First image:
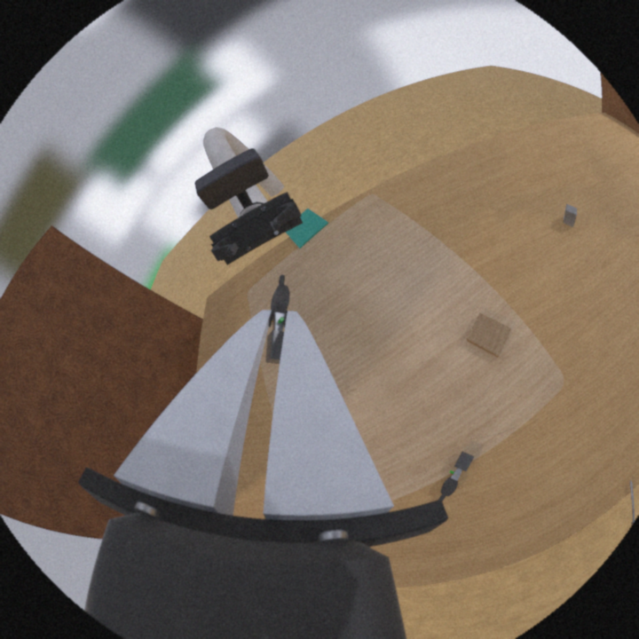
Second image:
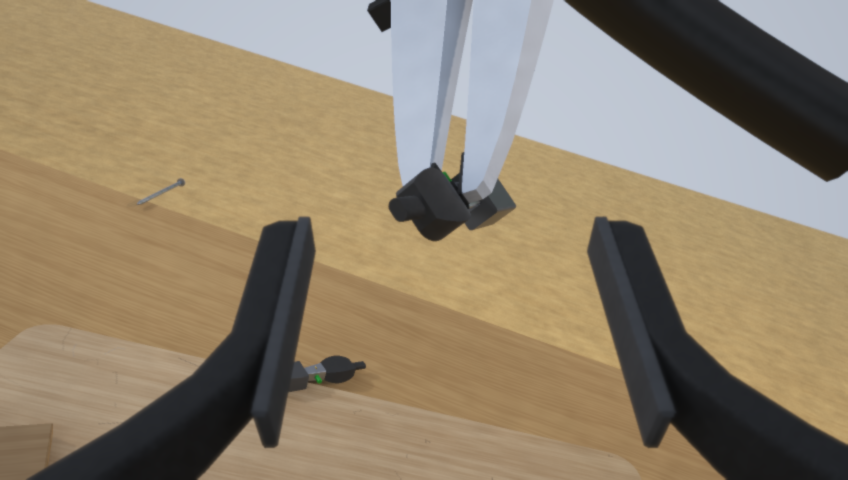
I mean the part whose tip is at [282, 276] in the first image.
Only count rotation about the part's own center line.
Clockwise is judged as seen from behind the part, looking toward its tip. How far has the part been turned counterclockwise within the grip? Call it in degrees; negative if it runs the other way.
-19
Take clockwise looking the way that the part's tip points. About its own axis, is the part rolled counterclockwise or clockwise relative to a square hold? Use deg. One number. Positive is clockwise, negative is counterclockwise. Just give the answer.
19
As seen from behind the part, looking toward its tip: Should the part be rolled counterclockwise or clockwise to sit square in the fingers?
Counterclockwise
